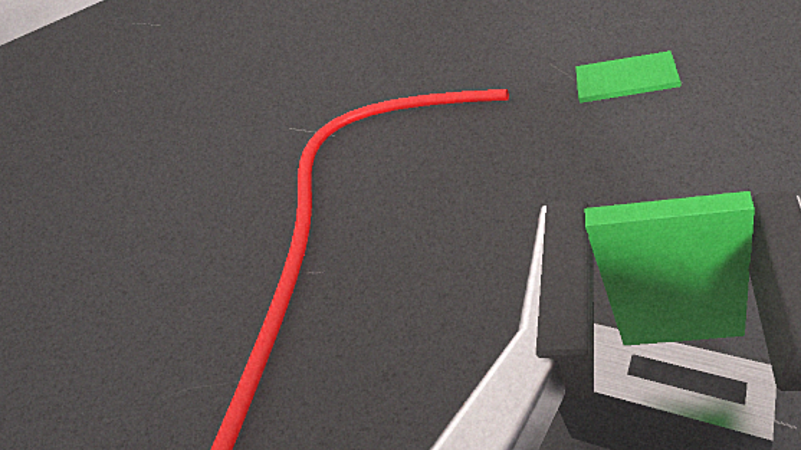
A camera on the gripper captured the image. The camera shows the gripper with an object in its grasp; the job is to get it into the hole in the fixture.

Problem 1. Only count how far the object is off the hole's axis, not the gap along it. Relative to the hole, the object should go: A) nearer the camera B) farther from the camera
A
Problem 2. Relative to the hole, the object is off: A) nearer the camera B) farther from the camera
B
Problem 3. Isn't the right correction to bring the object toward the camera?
Yes
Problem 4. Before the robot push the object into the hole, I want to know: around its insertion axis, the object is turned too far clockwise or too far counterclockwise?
Too far counterclockwise
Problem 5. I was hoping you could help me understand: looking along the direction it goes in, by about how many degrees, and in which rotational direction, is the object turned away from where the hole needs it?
18° counterclockwise
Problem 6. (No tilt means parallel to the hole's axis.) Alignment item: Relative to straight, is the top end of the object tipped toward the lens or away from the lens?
The top end is tipped 6° toward the lens.
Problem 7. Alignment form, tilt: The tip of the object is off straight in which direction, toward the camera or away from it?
The tip is off straight by 6° away from the camera.
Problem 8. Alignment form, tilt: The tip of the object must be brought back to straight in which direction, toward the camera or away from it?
The tip must be brought back 6° toward the camera.
